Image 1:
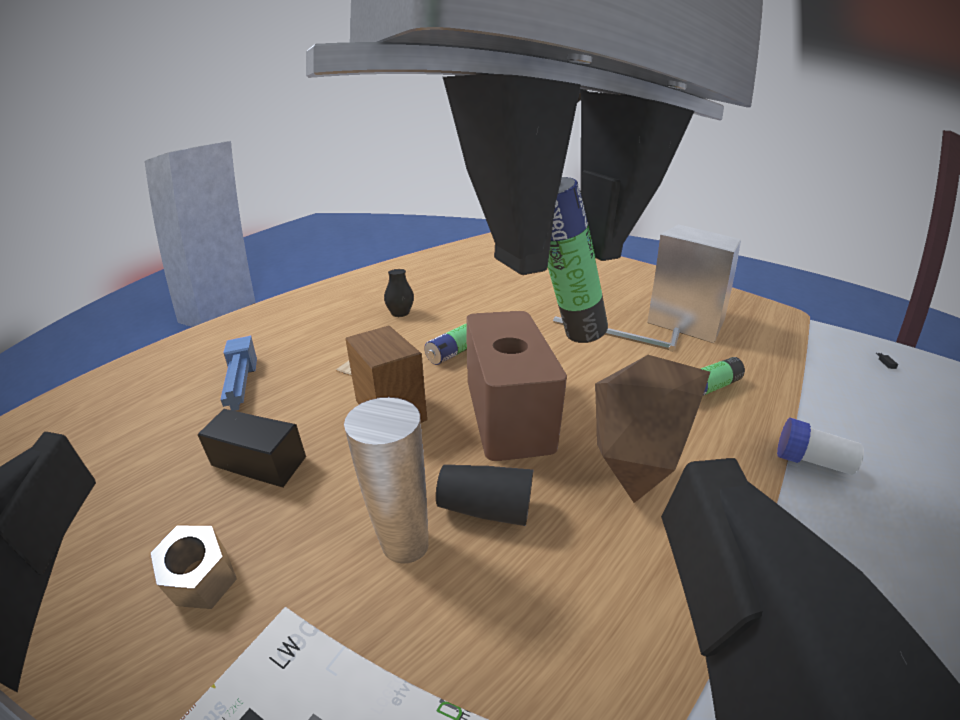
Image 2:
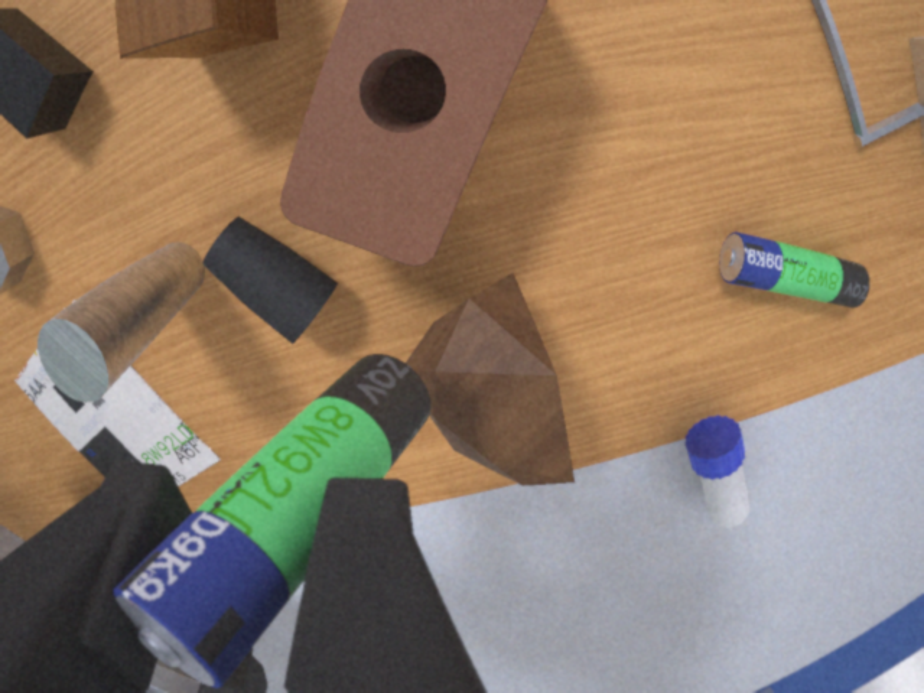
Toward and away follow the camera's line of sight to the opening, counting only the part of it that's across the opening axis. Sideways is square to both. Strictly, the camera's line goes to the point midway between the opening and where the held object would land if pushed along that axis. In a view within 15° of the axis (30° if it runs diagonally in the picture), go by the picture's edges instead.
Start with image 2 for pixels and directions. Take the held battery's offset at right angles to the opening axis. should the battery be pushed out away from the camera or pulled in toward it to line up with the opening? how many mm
pulled in toward the camera, 40.5 mm

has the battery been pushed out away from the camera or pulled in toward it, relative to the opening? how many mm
pushed out away from the camera, 40.5 mm

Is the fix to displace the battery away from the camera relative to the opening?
No

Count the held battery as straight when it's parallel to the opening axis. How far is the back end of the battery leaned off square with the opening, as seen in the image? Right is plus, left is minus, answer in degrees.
-19°

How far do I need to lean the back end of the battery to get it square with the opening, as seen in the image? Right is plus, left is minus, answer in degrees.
19°
